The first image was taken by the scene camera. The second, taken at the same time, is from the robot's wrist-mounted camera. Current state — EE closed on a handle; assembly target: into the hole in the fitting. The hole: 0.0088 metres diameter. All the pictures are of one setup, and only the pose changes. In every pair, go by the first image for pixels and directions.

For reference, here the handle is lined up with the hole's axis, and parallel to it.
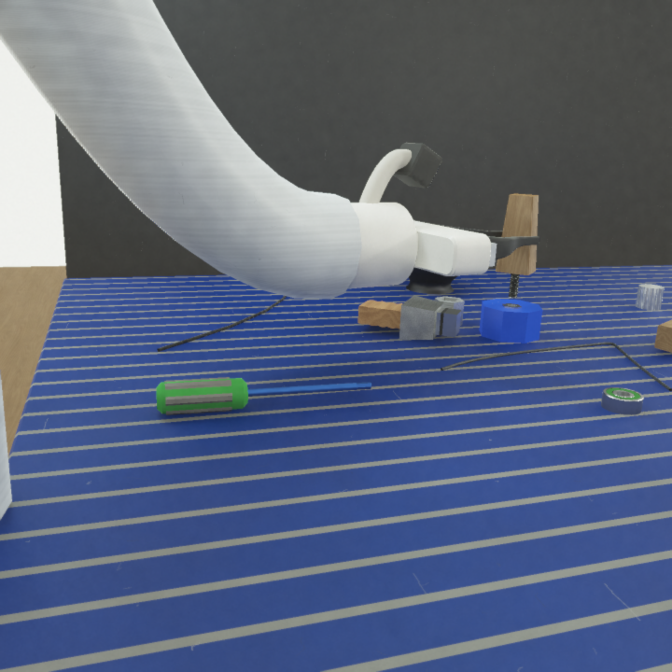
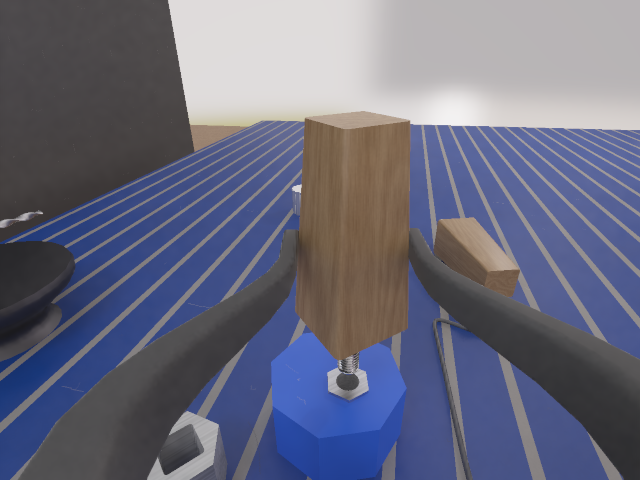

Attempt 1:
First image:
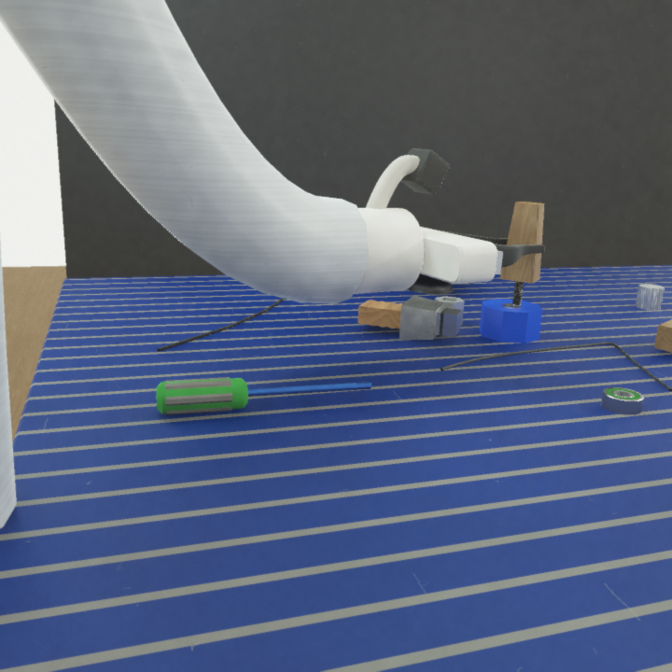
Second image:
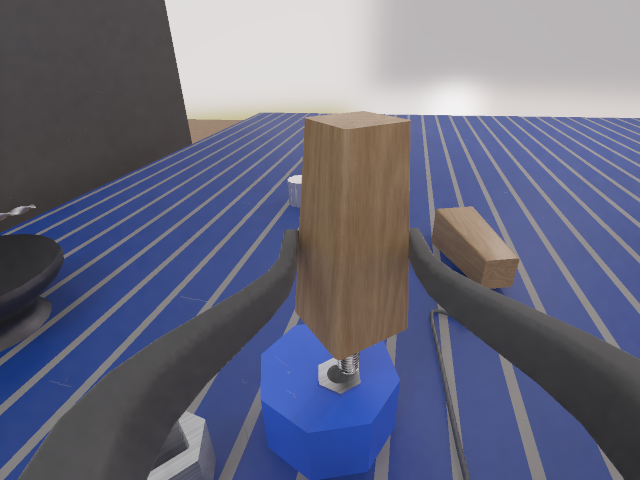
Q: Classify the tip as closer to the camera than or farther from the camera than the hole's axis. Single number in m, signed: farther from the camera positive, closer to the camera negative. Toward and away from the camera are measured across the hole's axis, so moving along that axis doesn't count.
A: -0.0009
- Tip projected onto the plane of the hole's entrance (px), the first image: (516, 306)
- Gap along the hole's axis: 0.0013 m

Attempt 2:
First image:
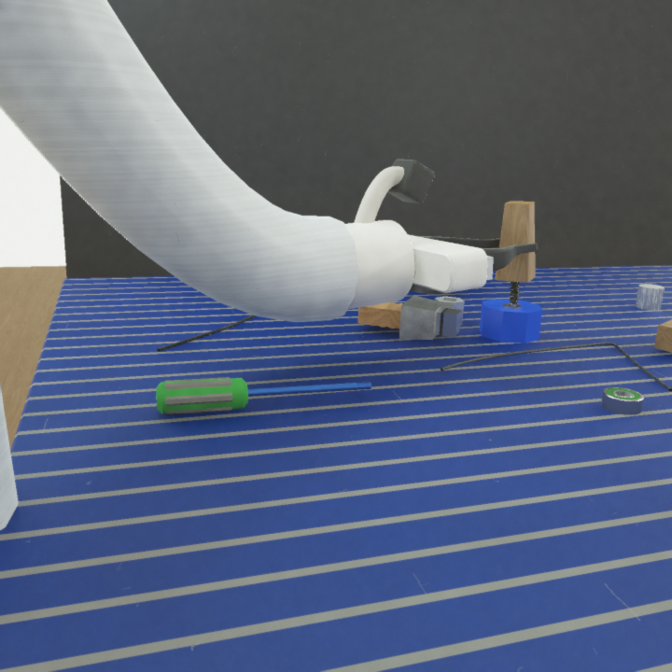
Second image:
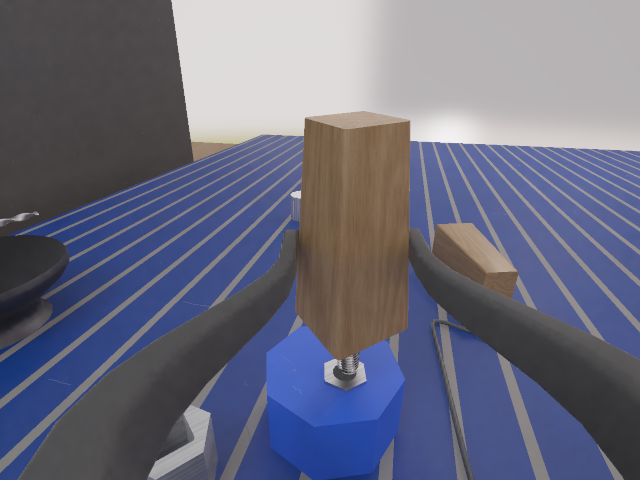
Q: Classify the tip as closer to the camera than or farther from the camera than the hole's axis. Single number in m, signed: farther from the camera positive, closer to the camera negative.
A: -0.0001
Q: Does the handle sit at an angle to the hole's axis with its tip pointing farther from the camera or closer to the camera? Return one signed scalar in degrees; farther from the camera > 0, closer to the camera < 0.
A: 1
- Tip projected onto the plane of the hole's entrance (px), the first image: (513, 305)
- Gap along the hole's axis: 0.0015 m
